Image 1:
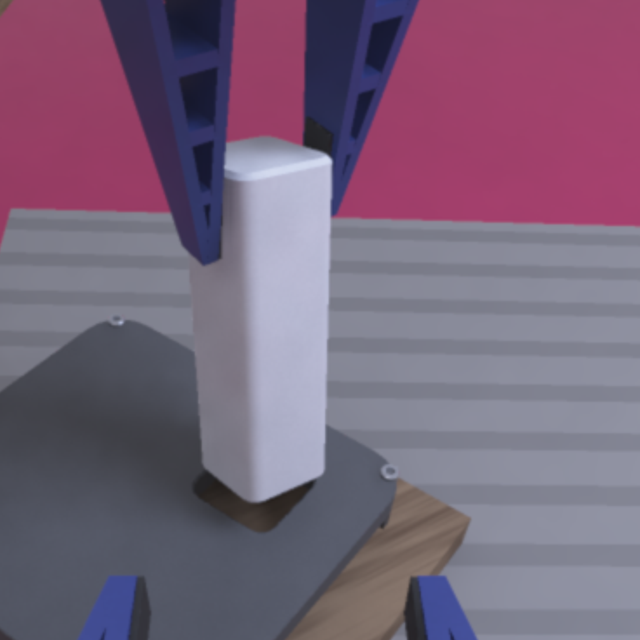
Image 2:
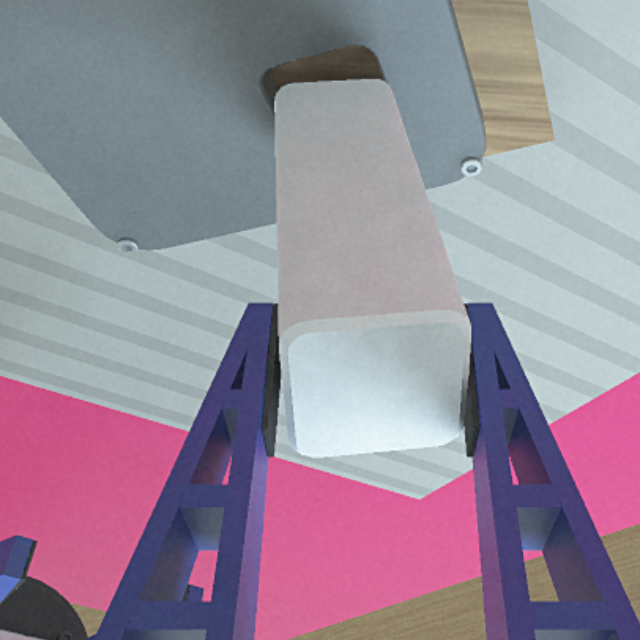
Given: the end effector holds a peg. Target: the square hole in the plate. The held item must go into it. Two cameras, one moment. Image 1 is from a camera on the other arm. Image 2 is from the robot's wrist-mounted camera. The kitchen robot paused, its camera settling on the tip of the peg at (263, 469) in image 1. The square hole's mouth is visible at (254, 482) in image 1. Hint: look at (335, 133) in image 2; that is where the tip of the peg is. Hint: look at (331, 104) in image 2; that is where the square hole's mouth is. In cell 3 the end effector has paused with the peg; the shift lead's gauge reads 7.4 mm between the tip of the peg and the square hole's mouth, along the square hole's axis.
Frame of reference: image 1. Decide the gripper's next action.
Swing the peg's rear end 4° right and 15° to the near side, pivoting on its tip. Twist it 18° counterclockwise, as seen from its rear end. Shift the peg 2.2 mm left and 1.4 mm to the far side. Then slide it straight in.
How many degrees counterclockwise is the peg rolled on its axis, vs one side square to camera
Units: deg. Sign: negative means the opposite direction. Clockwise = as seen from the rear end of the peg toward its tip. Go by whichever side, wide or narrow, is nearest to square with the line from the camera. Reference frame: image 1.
35
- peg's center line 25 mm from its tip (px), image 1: (261, 389)
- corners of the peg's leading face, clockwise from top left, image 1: (203, 465), (272, 437), (324, 474), (252, 505)
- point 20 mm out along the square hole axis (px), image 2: (329, 162)
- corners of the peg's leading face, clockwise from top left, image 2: (278, 87), (387, 80), (387, 175), (286, 182)
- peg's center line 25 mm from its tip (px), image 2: (344, 187)
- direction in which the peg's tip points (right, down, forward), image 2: [-0.11, -0.54, 0.83]
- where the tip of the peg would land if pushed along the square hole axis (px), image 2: (336, 112)
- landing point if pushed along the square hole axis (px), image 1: (262, 486)
